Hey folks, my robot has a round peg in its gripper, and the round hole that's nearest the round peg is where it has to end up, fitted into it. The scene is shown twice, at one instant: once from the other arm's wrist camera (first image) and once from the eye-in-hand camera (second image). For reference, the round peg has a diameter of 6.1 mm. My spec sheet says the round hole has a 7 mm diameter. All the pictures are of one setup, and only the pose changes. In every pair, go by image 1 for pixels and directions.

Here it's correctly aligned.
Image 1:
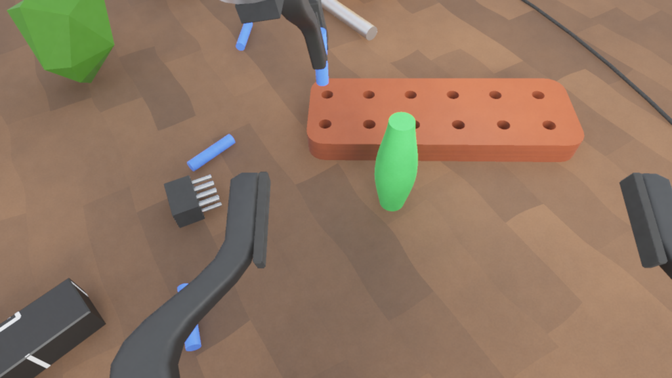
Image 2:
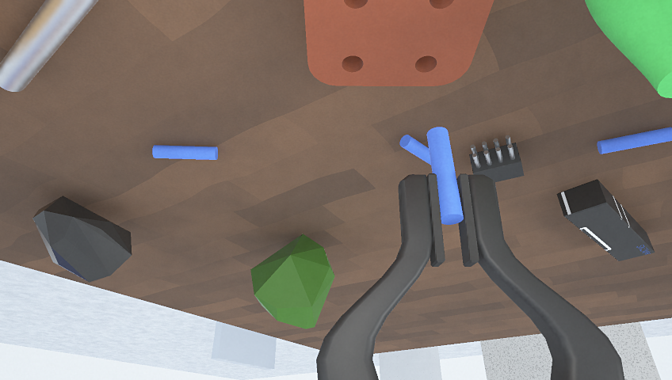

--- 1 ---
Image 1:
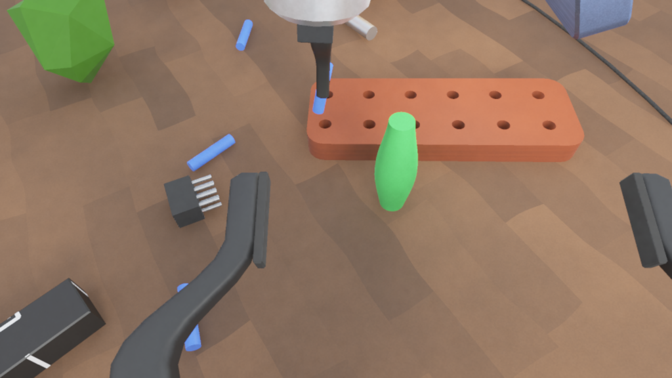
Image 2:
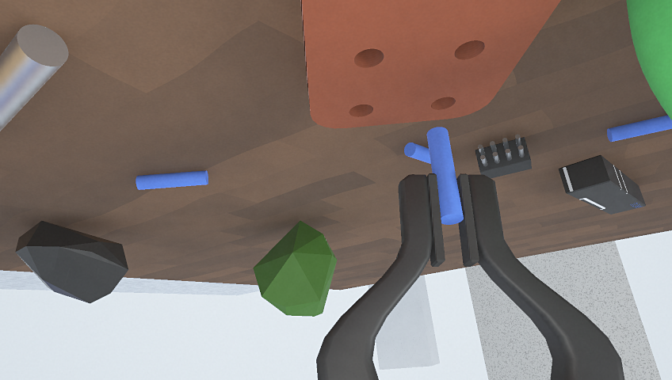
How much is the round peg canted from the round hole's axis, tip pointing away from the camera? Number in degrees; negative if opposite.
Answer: -5
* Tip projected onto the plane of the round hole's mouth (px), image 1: x=318, y=120
